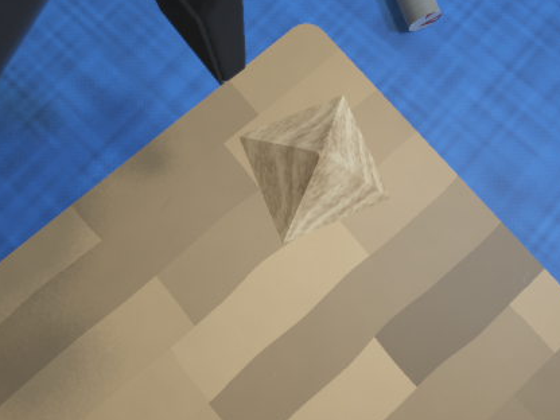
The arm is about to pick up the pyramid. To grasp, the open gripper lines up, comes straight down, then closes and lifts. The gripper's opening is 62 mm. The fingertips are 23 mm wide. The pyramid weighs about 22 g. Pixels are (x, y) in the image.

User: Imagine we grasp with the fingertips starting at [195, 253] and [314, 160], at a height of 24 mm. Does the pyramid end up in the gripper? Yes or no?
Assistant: No
